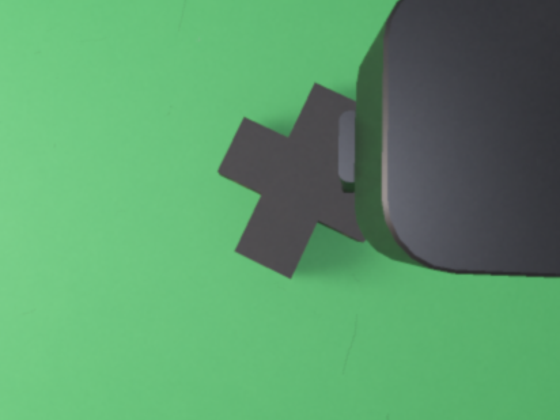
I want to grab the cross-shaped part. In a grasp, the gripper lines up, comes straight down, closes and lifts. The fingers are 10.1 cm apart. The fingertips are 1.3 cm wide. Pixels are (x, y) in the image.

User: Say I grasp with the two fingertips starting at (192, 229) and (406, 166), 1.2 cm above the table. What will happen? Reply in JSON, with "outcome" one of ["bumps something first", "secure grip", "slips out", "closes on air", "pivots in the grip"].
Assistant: {"outcome": "secure grip"}
